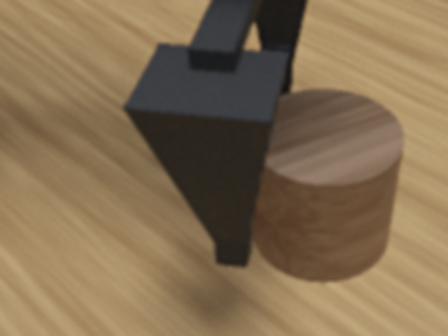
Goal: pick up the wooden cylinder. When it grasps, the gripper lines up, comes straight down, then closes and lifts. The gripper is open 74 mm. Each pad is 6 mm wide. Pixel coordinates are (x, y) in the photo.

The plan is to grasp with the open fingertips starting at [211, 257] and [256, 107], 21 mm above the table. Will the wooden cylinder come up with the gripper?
No.
